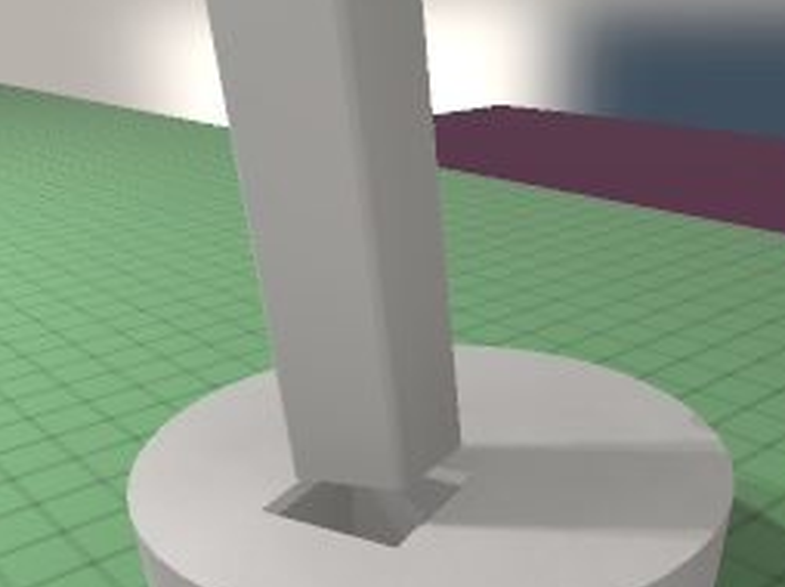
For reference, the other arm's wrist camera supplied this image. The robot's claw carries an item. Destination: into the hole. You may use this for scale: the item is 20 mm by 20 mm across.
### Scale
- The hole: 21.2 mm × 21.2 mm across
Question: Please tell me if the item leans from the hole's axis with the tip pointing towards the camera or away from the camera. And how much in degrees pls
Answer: towards, 7 degrees

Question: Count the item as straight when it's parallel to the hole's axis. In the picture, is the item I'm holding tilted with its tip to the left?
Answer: No

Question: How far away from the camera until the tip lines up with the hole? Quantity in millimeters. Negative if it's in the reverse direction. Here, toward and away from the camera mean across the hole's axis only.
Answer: -3

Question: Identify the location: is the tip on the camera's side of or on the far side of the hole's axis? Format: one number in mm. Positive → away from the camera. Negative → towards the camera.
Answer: +3

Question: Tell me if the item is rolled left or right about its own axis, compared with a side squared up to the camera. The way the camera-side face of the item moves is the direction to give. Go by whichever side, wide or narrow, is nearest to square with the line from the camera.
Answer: left
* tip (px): x=380, y=460
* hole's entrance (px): x=369, y=492
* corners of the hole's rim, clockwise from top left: x=274, y=508, x=348, y=451, x=460, y=476, x=394, y=541
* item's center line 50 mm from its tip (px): x=329, y=95
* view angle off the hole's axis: 61 degrees
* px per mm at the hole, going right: 6.4
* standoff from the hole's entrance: 4 mm
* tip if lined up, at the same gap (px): x=368, y=471
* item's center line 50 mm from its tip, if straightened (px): x=358, y=95
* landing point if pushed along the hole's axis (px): x=381, y=480
